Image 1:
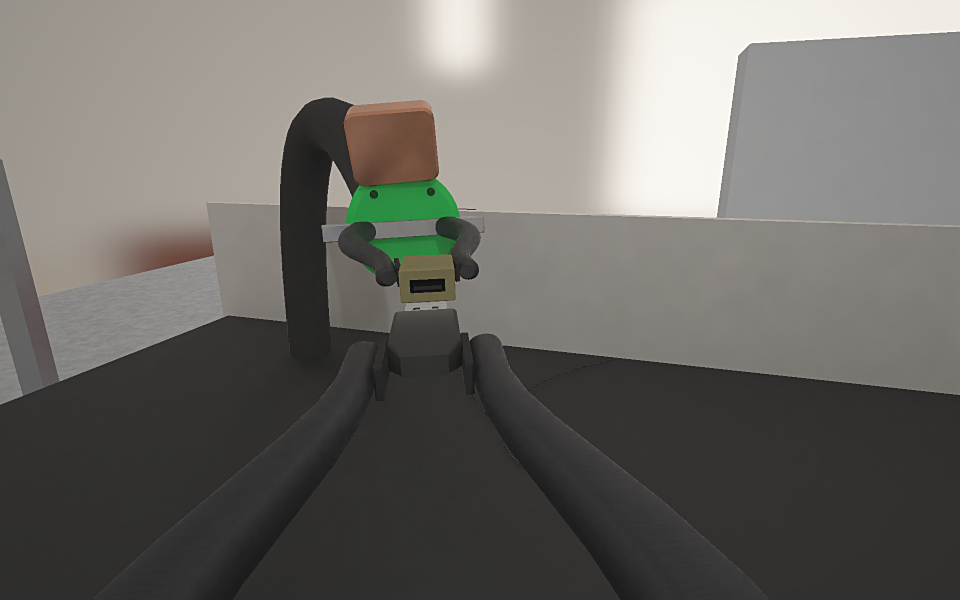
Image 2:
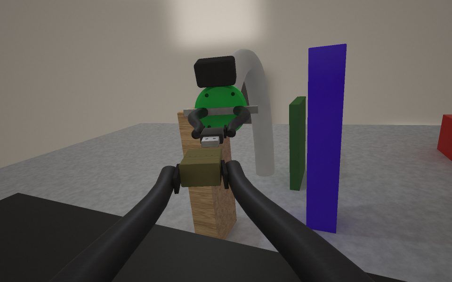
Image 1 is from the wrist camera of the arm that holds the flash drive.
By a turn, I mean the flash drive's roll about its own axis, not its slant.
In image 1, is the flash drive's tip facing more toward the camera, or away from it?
Away
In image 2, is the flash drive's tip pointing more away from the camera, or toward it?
Toward
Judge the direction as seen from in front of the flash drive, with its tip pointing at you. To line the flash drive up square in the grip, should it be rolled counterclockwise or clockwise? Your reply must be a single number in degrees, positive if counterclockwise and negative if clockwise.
0
